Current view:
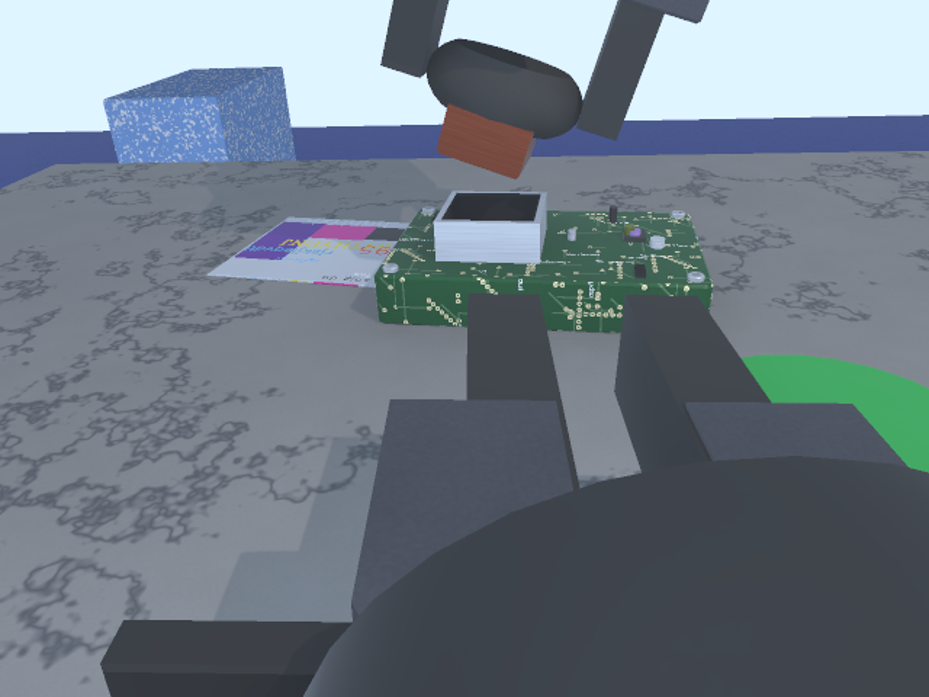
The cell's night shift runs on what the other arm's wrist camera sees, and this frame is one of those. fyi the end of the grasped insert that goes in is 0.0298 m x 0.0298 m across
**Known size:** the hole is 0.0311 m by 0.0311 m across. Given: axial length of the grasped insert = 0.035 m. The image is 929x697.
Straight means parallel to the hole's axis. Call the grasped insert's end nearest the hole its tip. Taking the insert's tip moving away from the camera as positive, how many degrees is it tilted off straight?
4°
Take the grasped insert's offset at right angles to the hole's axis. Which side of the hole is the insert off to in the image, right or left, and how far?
Left, 2.6 mm
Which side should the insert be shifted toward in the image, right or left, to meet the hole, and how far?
Right, 2.6 mm
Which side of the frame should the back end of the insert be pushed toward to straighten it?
Left
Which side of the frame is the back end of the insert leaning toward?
Right
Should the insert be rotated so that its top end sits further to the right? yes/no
no
